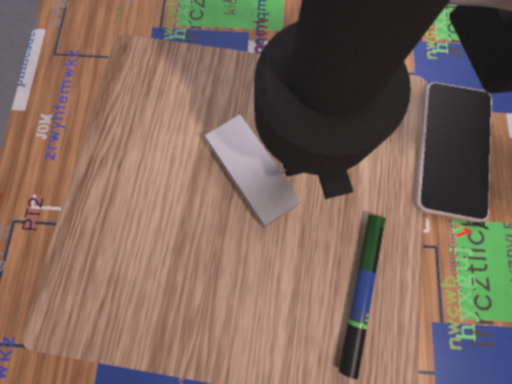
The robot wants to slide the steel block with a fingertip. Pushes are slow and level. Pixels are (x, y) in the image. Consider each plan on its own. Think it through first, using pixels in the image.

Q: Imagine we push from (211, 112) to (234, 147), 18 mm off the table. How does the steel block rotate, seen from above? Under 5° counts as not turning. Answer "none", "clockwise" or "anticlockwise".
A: Center of mass: (252, 172)
Looking along the push, its line passes 1 mm right of the center of mass.
That leaves almost no lever to turn it.
Answer: none

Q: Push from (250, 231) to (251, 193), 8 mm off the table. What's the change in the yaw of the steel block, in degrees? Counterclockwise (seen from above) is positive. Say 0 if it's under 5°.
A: Center of mass: (252, 172)
The line of the push goes through the center of mass.
The fingertip meets that side 55° from head-on, so it slides along it, and the force ends up right of the center of mass.
That turns it counterclockwise.
Answer: 19

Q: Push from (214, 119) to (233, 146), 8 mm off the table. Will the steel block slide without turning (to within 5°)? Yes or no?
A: Center of mass: (252, 172)
The line of the push goes through the center of mass.
That leaves almost no lever to turn it.
Answer: Yes

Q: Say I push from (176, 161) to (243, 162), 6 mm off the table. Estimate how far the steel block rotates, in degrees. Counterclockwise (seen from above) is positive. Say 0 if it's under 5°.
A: Center of mass: (252, 172)
Looking along the push, its line passes 14 mm left of the center of mass.
Pushing on the left turns it clockwise.
Answer: -27

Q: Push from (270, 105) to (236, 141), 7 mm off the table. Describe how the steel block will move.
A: Center of mass: (252, 172)
Looking along the push, its line passes 35 mm right of the center of mass.
Pushing on the right turns it counterclockwise.
Answer: It slides, and turns counterclockwise by about 20° (seen from above).

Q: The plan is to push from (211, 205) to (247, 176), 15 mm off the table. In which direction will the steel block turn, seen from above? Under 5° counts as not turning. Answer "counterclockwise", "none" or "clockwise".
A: Center of mass: (252, 172)
The line of the push goes through the center of mass.
That leaves almost no lever to turn it.
Answer: none
